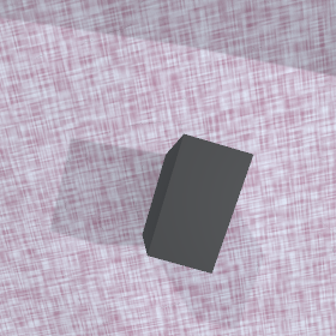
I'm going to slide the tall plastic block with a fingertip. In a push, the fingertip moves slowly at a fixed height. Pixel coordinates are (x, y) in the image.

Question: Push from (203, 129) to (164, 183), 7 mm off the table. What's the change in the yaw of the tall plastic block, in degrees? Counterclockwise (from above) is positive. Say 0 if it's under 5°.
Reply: 22
